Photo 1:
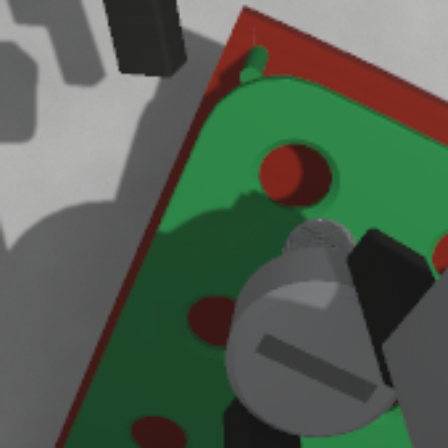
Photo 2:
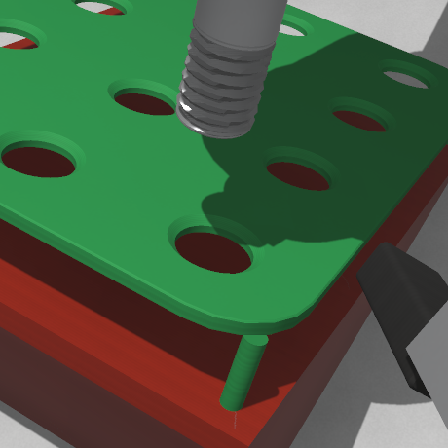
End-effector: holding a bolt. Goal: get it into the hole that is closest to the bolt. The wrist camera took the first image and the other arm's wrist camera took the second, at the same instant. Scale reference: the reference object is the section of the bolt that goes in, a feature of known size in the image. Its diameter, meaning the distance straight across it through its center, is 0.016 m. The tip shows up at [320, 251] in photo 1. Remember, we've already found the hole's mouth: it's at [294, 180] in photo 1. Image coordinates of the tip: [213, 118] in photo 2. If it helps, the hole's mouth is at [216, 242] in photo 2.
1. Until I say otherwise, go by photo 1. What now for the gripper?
Swing the bolt's tail end 5° further from the camera, pivoting on its tip. Shift the bolt 7.4 mm to the left and 3.8 mm nearer to the camera. Then slide it straight in.
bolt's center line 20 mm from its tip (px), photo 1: [319, 295]
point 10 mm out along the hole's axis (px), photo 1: [292, 199]
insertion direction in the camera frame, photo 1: [0.17, -0.52, 0.84]
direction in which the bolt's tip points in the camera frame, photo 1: [0.15, -0.44, 0.89]
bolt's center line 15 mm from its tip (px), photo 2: [231, 46]
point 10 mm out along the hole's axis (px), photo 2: [228, 202]
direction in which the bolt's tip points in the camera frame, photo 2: [-0.16, 0.67, 0.73]
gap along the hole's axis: 25.1 mm
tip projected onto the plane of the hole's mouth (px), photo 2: [185, 223]
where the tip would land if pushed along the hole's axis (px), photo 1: [324, 198]
